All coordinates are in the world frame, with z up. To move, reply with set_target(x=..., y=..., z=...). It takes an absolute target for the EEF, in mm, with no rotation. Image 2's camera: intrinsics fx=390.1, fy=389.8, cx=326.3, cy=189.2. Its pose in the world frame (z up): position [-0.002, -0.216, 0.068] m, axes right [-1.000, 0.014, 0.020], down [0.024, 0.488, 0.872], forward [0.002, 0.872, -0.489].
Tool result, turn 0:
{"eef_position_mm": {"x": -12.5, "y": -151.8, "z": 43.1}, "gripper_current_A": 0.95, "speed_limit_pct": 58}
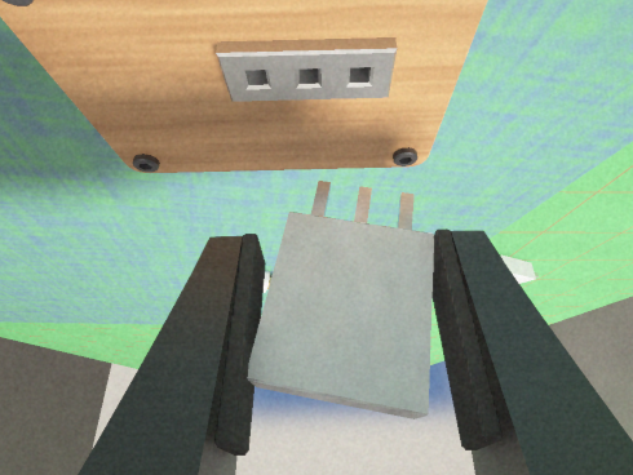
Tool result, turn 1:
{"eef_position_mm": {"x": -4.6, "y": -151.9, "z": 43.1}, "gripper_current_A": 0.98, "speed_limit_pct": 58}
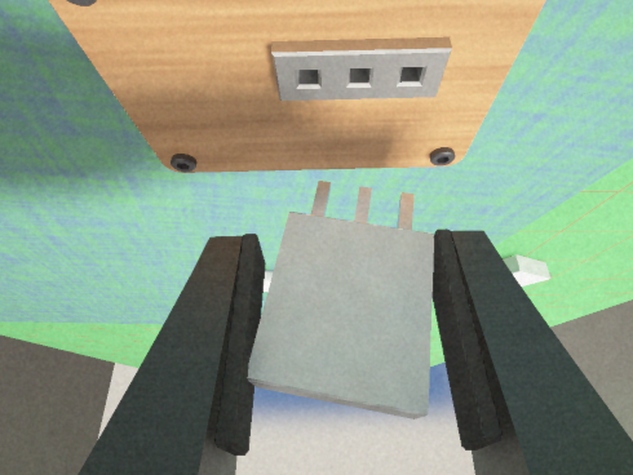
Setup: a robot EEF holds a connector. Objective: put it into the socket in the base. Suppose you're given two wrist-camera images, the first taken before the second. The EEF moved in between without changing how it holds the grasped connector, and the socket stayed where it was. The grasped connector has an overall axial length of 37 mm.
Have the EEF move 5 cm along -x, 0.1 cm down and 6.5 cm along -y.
set_target(x=-54.6, y=-216.9, z=42.1)
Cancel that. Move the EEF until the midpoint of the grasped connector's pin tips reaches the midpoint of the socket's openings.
set_target(x=-2.7, y=-173.6, z=35.2)
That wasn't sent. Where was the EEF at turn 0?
{"x": -12.5, "y": -151.8, "z": 43.1}
